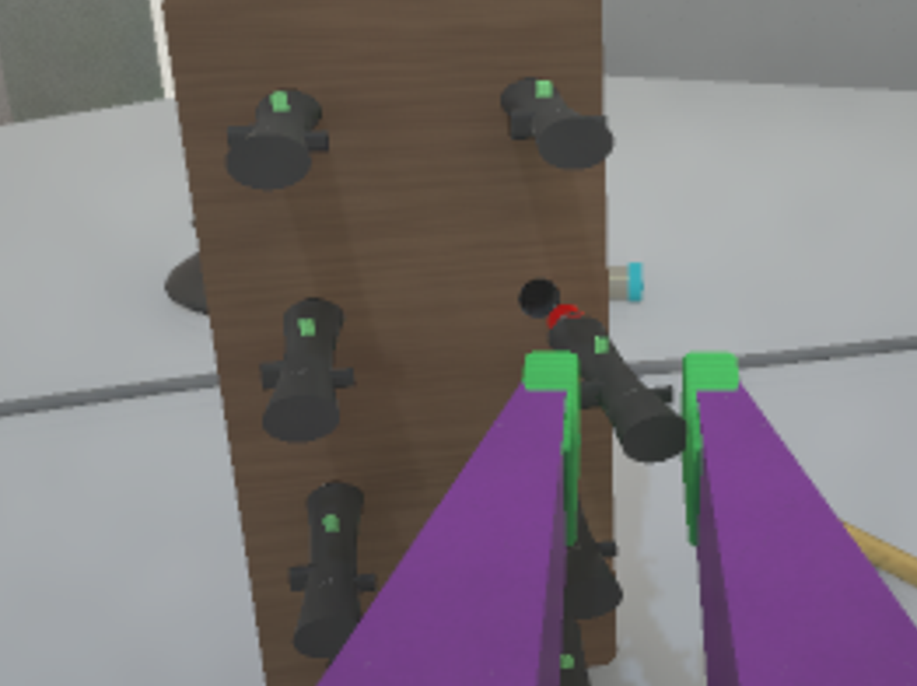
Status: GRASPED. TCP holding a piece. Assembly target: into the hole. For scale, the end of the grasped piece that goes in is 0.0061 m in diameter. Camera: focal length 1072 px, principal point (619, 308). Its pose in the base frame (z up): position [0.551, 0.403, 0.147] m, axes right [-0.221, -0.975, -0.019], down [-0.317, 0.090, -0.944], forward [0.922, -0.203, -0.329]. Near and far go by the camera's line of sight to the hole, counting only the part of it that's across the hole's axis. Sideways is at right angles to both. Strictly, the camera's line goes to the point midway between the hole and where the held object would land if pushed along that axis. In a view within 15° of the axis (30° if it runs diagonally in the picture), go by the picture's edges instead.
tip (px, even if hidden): (562, 317)
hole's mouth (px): (539, 298)
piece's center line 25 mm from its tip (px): (603, 369)
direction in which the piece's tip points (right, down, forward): [-0.30, -0.31, 0.90]
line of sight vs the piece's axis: 24°
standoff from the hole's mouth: 3 mm
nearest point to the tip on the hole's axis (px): (541, 303)
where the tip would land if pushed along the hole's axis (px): (559, 313)
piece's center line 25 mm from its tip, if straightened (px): (590, 370)
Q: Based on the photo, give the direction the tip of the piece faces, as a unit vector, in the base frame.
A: [1.00, 0.08, 0.00]
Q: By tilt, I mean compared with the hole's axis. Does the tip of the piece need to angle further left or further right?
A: Further right
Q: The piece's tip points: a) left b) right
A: a
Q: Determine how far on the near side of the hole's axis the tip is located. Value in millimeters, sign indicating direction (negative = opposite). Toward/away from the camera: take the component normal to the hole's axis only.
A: -4
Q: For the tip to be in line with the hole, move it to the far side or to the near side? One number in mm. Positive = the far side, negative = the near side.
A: -4
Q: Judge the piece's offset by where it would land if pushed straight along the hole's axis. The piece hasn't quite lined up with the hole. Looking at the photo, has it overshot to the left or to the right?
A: It has overshot to the right.
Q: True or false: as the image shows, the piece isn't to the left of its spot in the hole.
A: True
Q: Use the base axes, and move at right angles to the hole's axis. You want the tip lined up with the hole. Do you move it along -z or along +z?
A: +z
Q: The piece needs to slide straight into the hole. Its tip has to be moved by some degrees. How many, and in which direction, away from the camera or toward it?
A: 2 degrees, away from the camera.
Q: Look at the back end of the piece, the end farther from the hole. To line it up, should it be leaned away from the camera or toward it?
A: Toward it
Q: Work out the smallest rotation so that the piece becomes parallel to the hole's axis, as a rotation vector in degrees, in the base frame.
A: [0, 0, -5]
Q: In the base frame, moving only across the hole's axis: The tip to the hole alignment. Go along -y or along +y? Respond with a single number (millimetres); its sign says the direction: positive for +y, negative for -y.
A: 4
